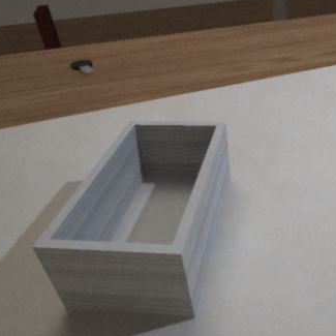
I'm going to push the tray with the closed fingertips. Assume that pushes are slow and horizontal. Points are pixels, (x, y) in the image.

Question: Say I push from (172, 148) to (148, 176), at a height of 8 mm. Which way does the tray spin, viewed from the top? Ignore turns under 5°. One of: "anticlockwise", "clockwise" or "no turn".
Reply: anticlockwise
